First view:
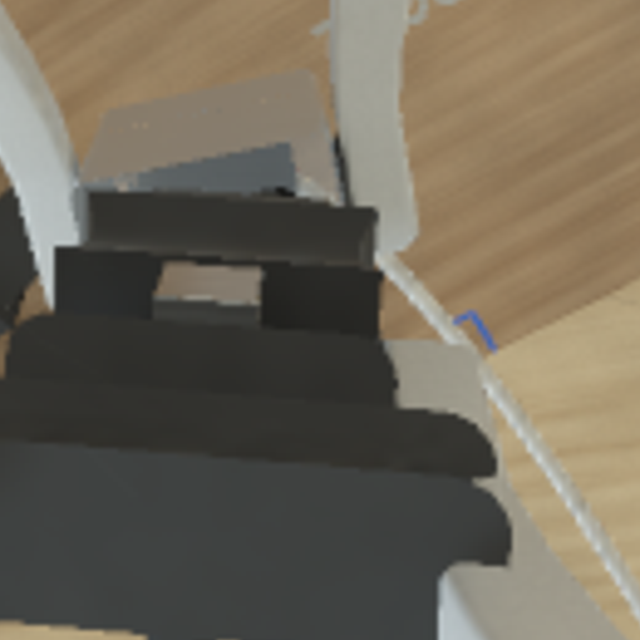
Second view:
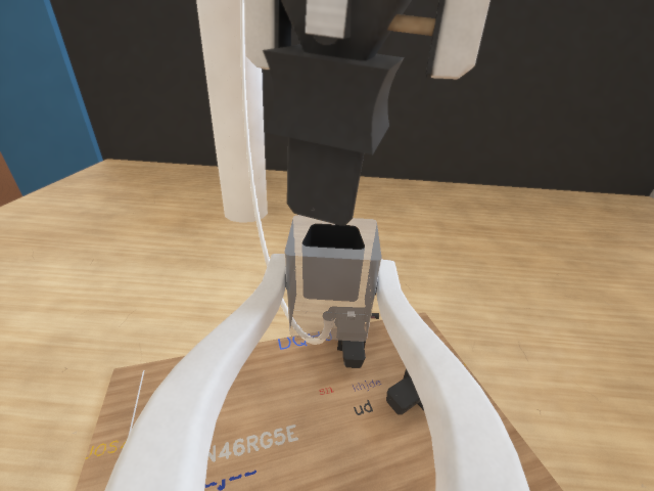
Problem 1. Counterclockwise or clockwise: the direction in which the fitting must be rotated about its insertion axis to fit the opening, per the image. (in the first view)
counterclockwise

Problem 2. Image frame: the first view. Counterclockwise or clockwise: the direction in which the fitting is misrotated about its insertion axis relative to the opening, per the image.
clockwise

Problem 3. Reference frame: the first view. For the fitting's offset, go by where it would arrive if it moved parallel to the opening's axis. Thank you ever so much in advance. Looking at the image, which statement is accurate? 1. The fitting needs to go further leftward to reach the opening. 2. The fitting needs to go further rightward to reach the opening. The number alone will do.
1

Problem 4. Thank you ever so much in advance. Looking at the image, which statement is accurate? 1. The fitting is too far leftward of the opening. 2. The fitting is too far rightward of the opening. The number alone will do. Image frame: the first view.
2

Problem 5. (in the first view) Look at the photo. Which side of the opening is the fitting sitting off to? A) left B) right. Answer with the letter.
B

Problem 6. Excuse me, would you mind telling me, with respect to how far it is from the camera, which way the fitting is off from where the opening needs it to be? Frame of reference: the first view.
Too near the camera

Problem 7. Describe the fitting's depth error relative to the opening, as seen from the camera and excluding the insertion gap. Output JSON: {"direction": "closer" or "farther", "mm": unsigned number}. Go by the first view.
{"direction": "closer", "mm": 5}

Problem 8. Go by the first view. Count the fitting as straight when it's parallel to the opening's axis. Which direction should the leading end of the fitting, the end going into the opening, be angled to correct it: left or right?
left

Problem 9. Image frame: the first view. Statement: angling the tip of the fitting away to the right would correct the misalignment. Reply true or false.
false
